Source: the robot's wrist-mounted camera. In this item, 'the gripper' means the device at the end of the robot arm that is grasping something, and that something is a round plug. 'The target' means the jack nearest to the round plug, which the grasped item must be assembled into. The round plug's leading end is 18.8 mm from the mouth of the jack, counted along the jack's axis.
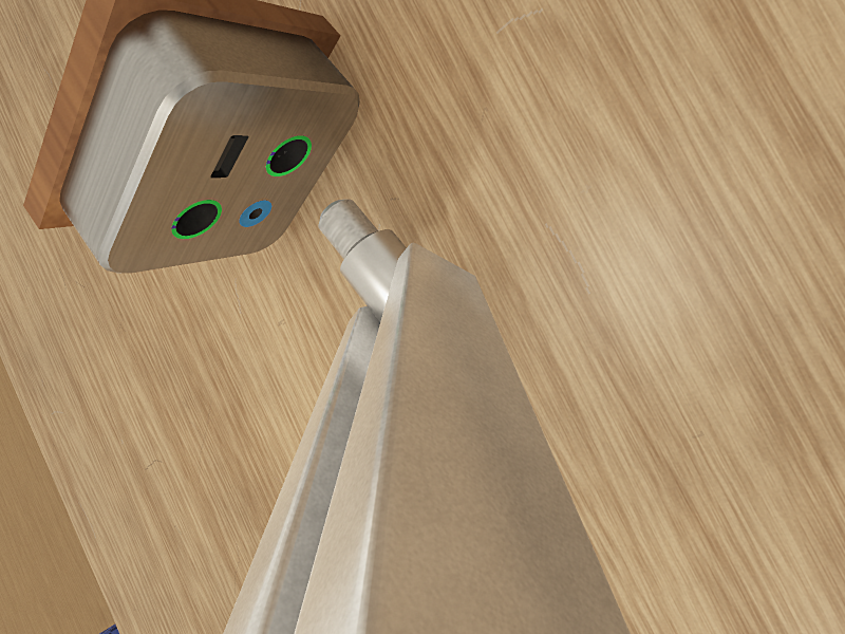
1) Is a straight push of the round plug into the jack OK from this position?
Yes. It's lined up and straight, so slide it straight in.
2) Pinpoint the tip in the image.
(332, 210)
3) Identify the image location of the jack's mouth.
(289, 156)
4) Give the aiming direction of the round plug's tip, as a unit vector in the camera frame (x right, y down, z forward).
[-0.62, -0.75, 0.24]
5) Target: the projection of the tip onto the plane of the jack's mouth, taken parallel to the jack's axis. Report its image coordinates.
(288, 156)
